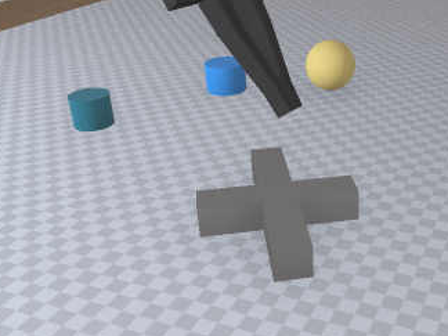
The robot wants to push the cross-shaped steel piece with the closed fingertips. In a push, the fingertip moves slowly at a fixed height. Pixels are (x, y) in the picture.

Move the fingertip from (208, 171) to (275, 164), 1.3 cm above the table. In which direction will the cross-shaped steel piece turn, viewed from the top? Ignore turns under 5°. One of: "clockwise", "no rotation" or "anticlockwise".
clockwise
